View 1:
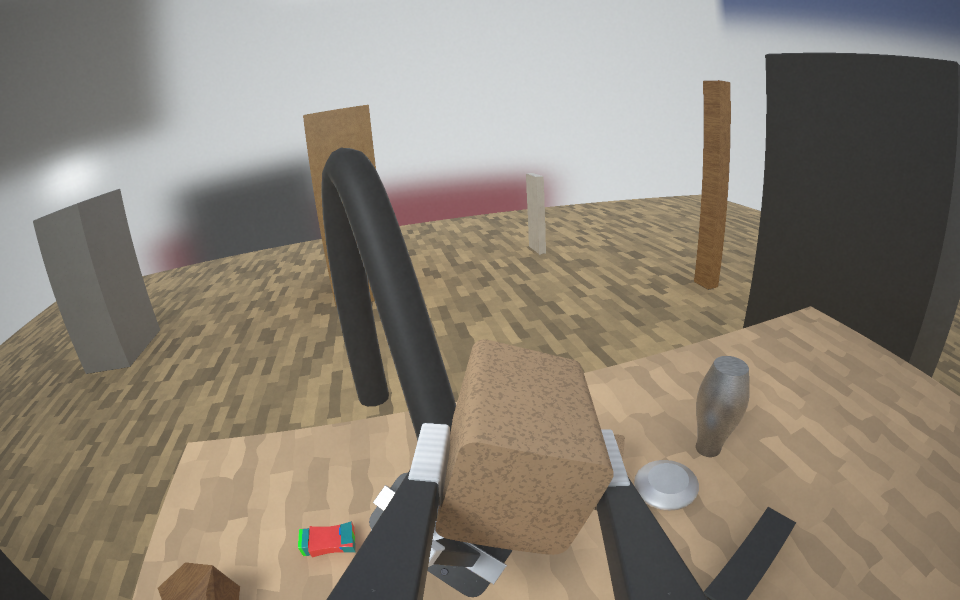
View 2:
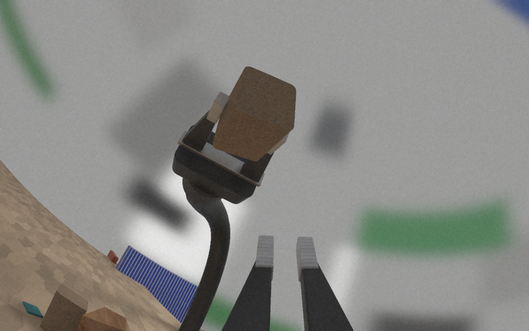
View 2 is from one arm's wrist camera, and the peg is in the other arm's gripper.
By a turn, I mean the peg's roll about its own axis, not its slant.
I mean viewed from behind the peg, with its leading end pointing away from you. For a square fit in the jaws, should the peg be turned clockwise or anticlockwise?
Anticlockwise
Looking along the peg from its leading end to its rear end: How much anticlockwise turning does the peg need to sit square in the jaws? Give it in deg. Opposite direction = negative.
-12
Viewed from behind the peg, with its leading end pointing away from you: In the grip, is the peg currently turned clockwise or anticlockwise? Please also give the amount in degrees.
12° clockwise
